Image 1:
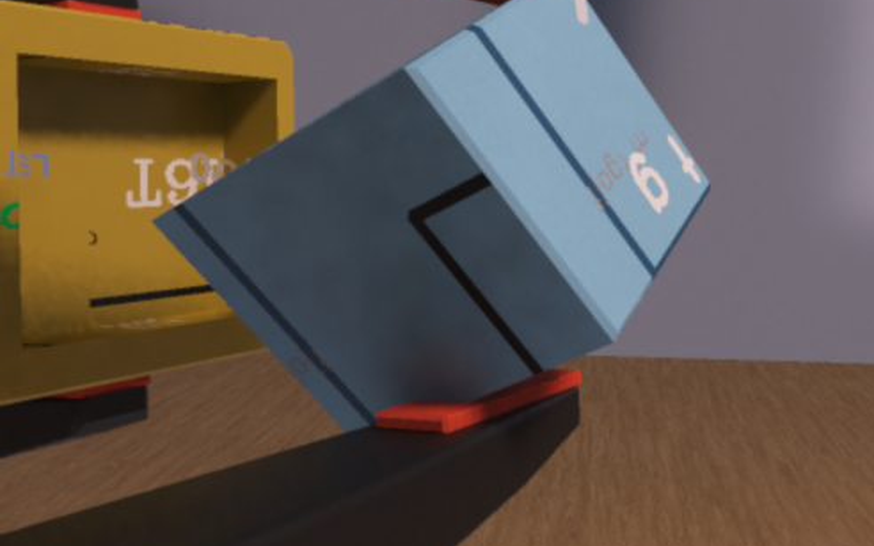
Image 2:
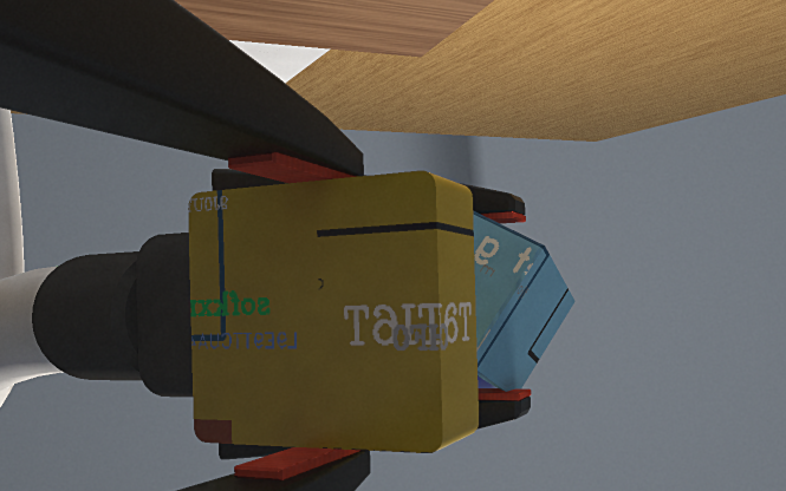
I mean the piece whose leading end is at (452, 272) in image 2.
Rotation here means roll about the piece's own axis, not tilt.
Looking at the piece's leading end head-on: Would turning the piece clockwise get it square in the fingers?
no

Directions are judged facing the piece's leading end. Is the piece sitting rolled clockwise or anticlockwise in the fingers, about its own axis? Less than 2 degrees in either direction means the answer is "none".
clockwise

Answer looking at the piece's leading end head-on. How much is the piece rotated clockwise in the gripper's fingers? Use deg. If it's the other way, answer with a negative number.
29

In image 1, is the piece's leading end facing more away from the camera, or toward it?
away

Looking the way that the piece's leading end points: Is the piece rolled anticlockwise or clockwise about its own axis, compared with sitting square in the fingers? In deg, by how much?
29 degrees anticlockwise

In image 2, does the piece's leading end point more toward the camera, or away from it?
toward
